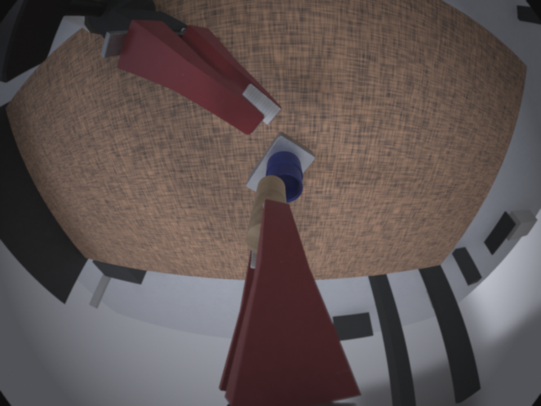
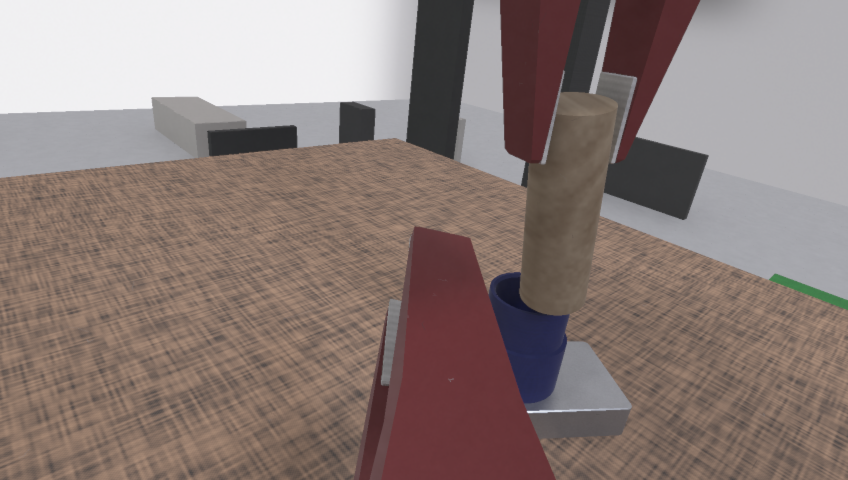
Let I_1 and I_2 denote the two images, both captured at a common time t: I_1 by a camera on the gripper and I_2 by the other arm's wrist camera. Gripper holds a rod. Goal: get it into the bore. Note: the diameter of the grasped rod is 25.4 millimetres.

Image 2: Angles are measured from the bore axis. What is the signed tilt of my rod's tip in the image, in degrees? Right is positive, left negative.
5.6°

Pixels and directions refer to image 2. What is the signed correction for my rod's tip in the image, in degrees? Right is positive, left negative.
-5.6°

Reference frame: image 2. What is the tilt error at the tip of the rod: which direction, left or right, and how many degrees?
Right, 5.6°

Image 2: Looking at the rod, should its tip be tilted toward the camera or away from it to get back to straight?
toward

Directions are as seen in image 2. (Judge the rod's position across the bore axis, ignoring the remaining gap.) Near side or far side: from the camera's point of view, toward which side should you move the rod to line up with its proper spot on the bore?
Far side

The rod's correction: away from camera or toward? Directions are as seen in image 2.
Away from the camera.

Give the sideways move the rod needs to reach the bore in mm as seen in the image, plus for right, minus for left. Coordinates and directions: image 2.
-8 mm
